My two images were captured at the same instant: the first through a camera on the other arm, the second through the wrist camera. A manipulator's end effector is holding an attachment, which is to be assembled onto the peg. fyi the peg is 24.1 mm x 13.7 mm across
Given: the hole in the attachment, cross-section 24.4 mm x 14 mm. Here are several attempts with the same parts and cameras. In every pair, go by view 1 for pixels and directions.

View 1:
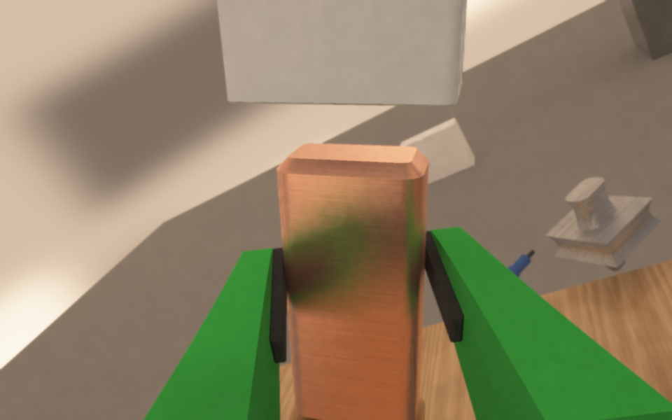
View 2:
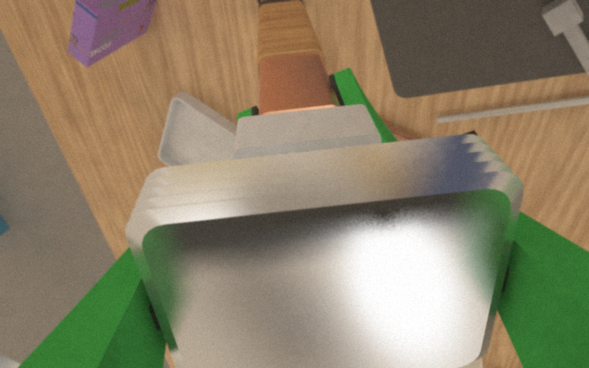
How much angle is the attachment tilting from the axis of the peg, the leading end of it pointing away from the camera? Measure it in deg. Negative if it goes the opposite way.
0

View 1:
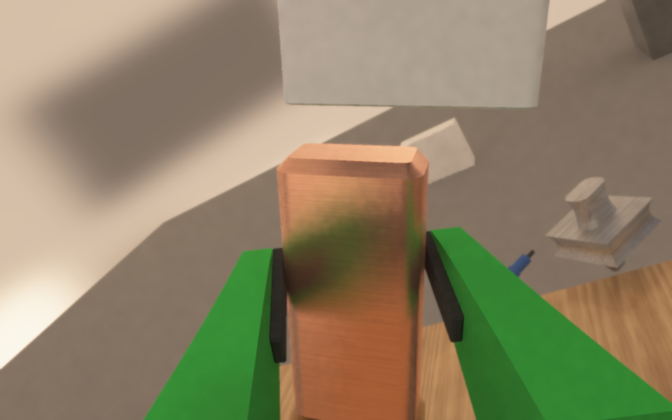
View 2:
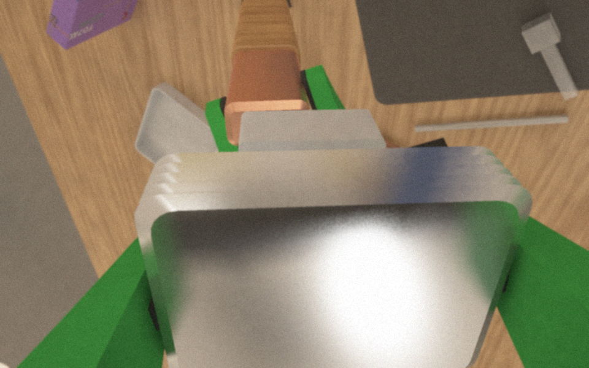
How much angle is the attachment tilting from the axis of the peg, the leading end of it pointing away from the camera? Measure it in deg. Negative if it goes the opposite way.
0

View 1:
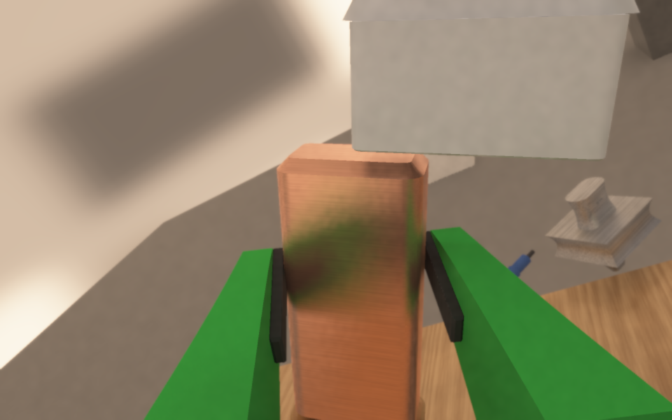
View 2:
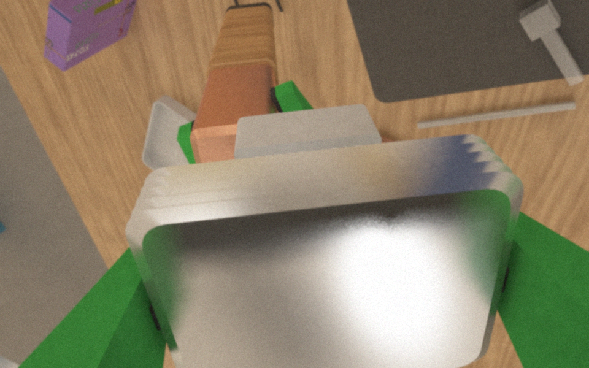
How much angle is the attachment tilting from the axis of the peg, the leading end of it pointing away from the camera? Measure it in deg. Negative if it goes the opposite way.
0
